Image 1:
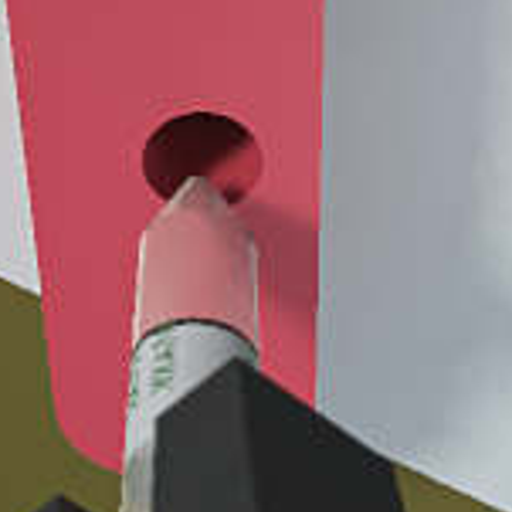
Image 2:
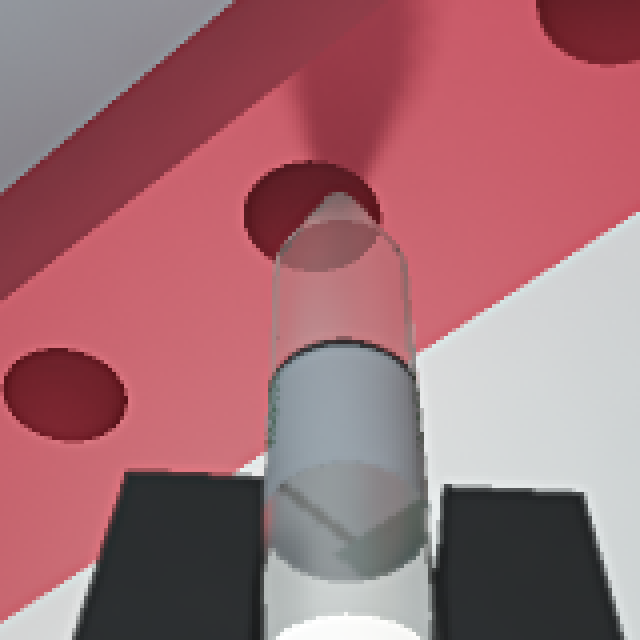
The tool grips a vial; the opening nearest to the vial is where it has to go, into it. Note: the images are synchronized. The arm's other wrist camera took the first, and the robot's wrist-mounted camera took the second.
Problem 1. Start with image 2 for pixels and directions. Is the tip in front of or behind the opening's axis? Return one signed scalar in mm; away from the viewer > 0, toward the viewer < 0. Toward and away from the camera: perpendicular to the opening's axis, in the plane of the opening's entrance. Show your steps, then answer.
Image 2: tip at x=338, y=205, opening at x=312, y=217
Image 1: tip at x=198, y=186, opening at x=201, y=162
Let g be the gap along the axis, d the offset away from image 2's camera, and s the offset to the right in image 2
s ≈ 2.4 mm
In image 2 it looks -1.3 mm out along the axis: 0.6 g + 0.8 d - 0.01 s = -1.3
In image 1 it looks 2.6 mm out along the axis: 0.57 g - 0.56 d + 0.6 s = 2.6
Solving: g = 0.3 mm, d = -1.8 mm
Answer: -1.8
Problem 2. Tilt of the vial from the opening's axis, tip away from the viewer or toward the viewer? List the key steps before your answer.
If it were straight, the vial would be seen about 37° from end-on
It's seen about 35° from end-on
Its rear end leans 37 - 35 = 2° toward the viewer, so its tip points away from the viewer
Answer: away
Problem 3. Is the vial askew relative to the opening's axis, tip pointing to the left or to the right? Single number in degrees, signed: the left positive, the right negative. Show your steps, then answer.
Tip at x=338, y=205
30 mm back along its center line: x=344, y=431
If it were straight, that would be at x=329, y=439
The difference has a component of 13.8 px to the right
At about 13.14 px/mm, that's 13.8 / 13.14 = 1.1 mm
Its rear end leans asin(1.1 / 30) = 2° that way, so its tip points to the left
Answer: +2
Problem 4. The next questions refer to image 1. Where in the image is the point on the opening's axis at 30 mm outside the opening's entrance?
x=199, y=357
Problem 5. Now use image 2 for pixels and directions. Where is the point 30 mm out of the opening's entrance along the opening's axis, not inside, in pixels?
x=297, y=452
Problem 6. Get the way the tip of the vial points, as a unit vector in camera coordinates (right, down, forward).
[0.04, -0.50, 0.86]
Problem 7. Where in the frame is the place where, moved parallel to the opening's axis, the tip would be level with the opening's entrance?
x=339, y=203
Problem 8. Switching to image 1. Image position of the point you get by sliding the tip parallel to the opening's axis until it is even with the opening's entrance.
x=198, y=185
